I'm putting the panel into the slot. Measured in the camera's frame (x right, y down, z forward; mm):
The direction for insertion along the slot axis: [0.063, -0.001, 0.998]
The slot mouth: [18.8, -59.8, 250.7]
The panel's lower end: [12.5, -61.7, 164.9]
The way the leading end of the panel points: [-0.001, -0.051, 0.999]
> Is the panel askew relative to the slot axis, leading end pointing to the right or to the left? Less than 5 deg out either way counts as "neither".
neither
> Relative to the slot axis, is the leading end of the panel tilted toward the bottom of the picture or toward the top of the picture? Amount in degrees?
up, 3 deg
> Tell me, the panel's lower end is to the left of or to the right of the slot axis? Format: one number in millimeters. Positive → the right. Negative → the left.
-0.8
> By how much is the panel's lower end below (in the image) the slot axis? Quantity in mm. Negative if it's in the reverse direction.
-2.0
